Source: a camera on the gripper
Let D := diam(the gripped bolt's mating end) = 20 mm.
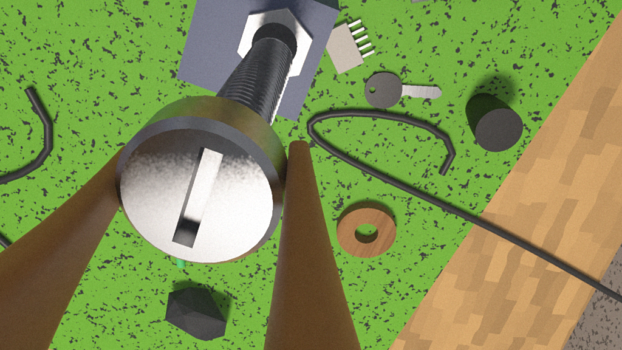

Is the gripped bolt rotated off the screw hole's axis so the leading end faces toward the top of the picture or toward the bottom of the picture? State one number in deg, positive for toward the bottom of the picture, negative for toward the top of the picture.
0
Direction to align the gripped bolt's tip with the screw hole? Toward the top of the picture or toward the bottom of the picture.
Up
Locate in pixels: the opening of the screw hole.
(274,46)
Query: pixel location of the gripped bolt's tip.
(270,59)
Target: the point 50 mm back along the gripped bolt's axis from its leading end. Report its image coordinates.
(250,97)
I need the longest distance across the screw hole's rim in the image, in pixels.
47 px
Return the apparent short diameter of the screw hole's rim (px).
45 px
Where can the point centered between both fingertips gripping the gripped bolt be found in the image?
(216,154)
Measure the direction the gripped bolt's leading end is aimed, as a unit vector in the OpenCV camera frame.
[0.07, -0.45, 0.89]
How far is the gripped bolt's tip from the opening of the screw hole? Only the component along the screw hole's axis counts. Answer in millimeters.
Unclear when looking along the axis: roughly 0 to 24 mm. A side view would help.
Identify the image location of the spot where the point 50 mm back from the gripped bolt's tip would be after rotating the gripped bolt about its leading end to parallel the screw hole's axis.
(256,98)
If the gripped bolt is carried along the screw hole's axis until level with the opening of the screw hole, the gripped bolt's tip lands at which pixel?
(274,49)
